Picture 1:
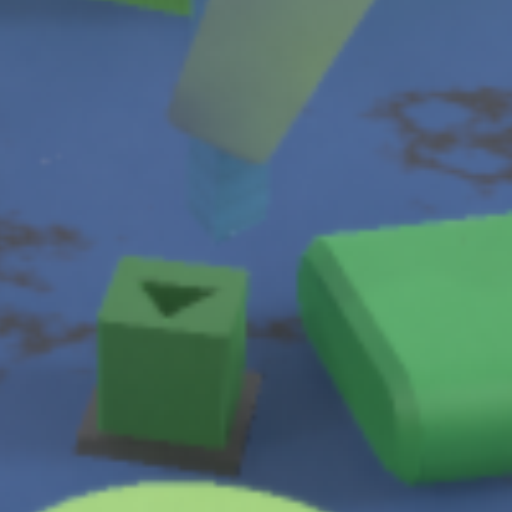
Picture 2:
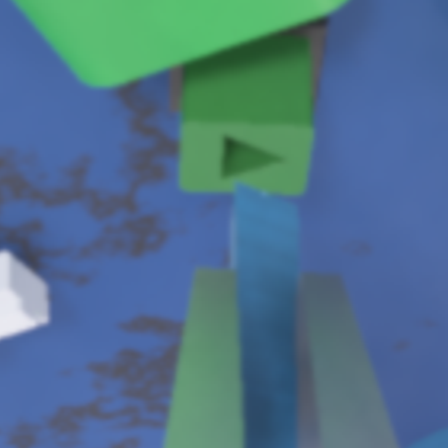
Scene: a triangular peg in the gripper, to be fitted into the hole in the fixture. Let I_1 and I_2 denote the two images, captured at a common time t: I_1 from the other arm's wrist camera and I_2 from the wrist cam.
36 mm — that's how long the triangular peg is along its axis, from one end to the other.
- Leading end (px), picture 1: (222, 225)
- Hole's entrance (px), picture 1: (173, 294)
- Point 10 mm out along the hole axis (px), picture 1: (175, 213)
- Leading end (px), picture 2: (254, 202)
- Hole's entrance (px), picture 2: (244, 159)
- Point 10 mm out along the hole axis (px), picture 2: (244, 228)
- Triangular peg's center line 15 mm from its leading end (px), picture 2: (254, 318)
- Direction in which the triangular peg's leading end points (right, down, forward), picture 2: [0.03, -0.86, 0.50]
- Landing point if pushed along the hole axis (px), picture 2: (254, 134)
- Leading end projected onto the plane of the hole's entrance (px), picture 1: (220, 304)
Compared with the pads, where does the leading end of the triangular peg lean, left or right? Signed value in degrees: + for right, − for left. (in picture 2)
0
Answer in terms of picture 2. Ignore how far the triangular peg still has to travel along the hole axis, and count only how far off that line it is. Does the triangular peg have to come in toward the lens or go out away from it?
out
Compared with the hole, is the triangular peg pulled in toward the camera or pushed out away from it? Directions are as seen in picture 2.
Pulled in
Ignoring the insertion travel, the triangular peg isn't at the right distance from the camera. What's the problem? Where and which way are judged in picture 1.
It's too close to the camera.
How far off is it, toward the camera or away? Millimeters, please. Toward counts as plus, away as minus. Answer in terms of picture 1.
+2 mm
